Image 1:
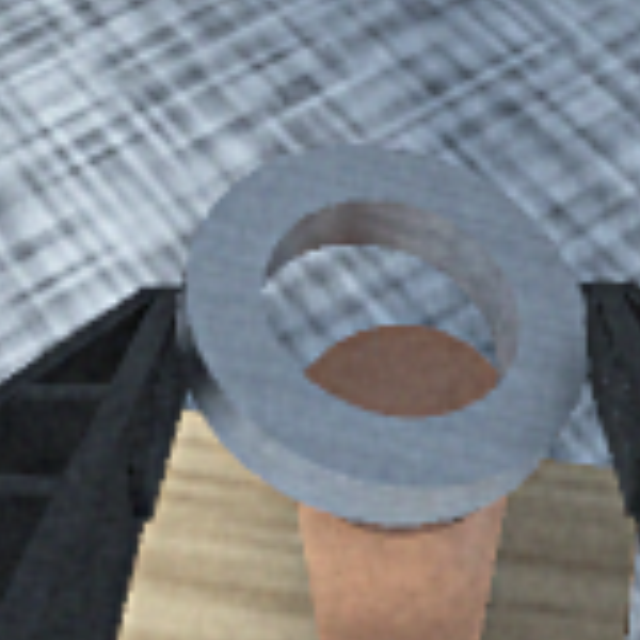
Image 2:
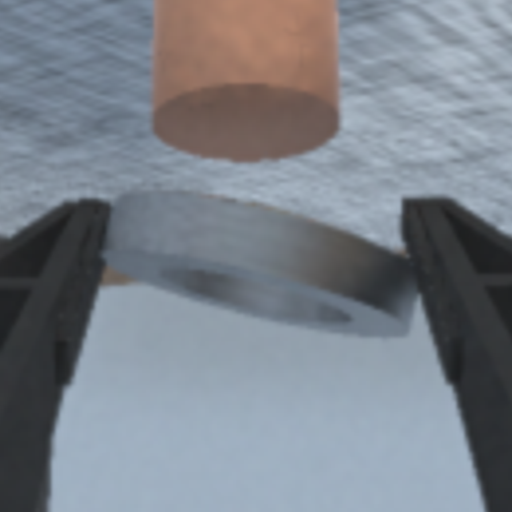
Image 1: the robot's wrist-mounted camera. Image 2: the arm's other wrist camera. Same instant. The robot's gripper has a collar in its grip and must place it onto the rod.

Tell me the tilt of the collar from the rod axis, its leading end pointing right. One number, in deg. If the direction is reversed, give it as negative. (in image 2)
+14
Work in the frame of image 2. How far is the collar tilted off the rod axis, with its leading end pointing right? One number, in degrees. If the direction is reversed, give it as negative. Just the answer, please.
+14
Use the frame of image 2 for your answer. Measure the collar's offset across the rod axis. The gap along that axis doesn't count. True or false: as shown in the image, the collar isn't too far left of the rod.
True
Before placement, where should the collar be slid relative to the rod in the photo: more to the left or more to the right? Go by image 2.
It should be slid more to the left.
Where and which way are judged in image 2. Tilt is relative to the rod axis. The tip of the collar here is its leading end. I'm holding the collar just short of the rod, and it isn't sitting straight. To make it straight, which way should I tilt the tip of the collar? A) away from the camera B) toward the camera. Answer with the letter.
A
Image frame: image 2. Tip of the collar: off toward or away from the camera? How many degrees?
Toward, 8°
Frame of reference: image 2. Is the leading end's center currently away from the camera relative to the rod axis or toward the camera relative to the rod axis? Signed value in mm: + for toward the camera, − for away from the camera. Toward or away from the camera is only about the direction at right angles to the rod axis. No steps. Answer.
-1.8
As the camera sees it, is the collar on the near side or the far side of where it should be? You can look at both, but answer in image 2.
the far side
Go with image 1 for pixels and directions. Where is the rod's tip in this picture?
(401, 426)
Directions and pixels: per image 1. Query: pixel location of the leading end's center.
(375, 346)
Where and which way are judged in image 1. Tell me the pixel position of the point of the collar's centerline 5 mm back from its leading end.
(390, 311)
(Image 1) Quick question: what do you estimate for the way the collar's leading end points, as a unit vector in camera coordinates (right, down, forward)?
[-0.23, 0.58, 0.78]
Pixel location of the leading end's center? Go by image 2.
(267, 239)
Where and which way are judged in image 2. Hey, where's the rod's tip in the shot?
(246, 125)
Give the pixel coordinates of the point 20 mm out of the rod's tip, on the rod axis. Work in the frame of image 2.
(247, 311)
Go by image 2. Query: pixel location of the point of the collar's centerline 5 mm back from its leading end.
(256, 286)
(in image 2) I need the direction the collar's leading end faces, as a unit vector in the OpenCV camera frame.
[0.24, -0.95, 0.21]
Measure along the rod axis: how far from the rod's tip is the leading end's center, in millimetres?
12.0 mm
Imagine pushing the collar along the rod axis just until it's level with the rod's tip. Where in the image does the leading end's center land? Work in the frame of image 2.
(266, 132)
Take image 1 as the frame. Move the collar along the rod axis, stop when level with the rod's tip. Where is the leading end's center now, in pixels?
(376, 407)
